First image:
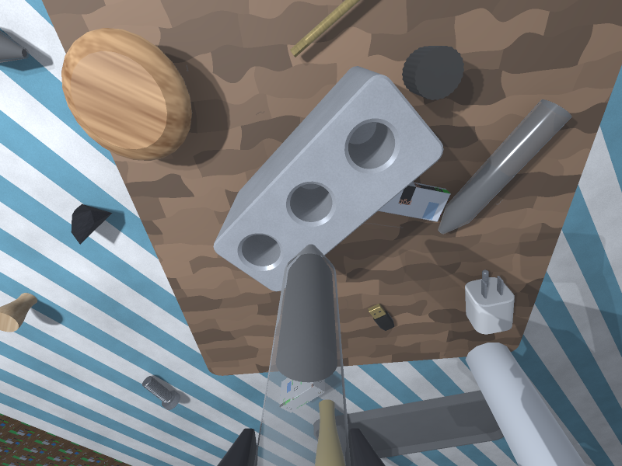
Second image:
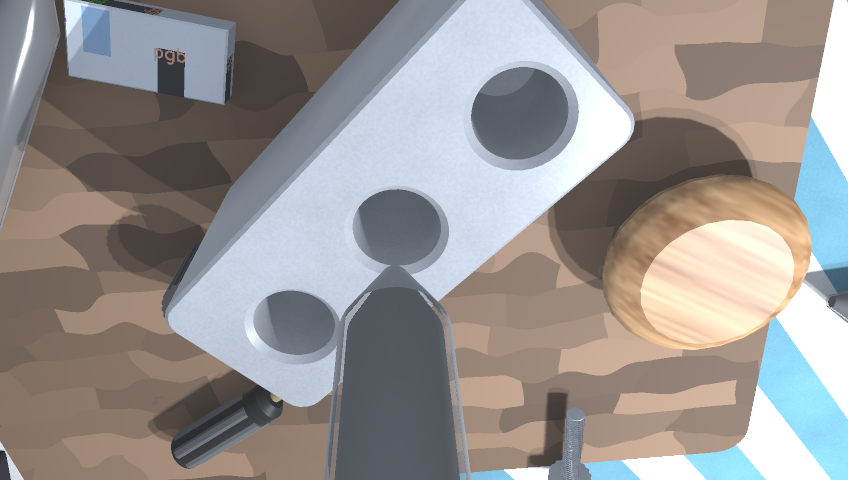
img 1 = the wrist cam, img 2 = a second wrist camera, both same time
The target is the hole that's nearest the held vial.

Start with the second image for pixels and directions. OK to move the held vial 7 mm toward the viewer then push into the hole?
No. That move goes the wrong way. Shift the held vial 7 mm away from the viewer. Then guide it straight in.
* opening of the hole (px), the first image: [311, 205]
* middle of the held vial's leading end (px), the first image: [311, 249]
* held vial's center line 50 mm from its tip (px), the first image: [307, 340]
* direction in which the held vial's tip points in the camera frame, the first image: [0.02, -0.51, 0.86]
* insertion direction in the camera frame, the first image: [-0.01, -0.52, 0.86]
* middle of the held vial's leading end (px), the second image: [394, 275]
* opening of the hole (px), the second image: [396, 232]
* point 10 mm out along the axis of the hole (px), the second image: [395, 254]
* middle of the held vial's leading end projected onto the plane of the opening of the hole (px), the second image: [397, 206]
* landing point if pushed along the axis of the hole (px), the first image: [310, 217]
